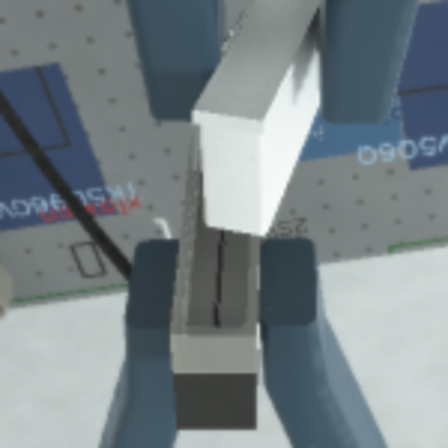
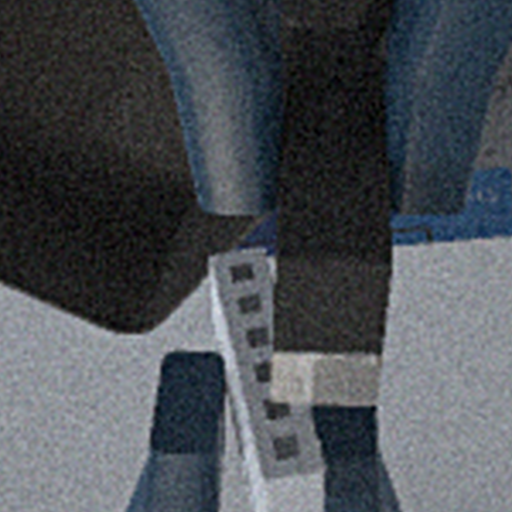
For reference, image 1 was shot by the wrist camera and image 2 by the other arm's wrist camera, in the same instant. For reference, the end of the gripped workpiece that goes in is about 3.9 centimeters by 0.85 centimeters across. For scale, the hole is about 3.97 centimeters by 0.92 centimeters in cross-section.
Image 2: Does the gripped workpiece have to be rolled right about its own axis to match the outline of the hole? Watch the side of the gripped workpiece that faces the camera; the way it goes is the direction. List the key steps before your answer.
Across its leading end, its midline runs from [232, 359] to [292, 348]
Matched to the hole, that would run from [232, 353] to [293, 354]
So it's rolled about 15° right
Answer: no

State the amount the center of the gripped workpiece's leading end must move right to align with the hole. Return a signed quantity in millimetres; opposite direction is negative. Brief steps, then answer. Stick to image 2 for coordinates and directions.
Leading end at [262, 353], hole at [325, 271]
Gap along the axis ≈ 16.9 mm
Pushed straight in, it lands at [264, 269]
Its miss has a component of 61.8 px left
Scale that way ≈ 7.66 px/mm
Offset = 61.8 / 7.66 = 8.1 mm
Answer: +8.1

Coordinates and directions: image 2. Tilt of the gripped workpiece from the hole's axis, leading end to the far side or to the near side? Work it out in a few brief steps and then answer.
Leading end at [262, 353]
10 mm back along its center line: [264, 394]
If it were straight, that would be at [262, 399]
The difference has a component of 4.7 px to the far side
At about 5.56 px/mm, that's 4.7 / 5.56 = 0.8 mm
Its back end leans asin(0.8 / 10) = 5° that way, so its leading end points to the near side
Answer: near side

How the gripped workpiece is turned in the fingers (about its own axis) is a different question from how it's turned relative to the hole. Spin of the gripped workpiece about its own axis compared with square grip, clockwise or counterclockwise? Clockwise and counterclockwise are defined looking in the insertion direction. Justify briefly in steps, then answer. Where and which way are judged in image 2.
Across its leading end, its midline runs from [232, 359] to [292, 348]
Square in the fingers, that would run from [232, 353] to [293, 354]
So it's rolled about 15° clockwise
Answer: clockwise
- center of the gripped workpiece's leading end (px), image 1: [273, 144]
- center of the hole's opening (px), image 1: [221, 222]
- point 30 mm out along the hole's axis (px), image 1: [217, 73]
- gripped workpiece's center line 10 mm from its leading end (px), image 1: [273, 88]
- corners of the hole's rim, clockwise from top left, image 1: [200, 137], [253, 138], [246, 326], [181, 326]
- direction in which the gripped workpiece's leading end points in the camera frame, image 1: [-0.01, 0.84, 0.55]
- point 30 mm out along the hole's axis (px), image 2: [316, 414]
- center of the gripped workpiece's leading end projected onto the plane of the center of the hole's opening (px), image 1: [272, 223]
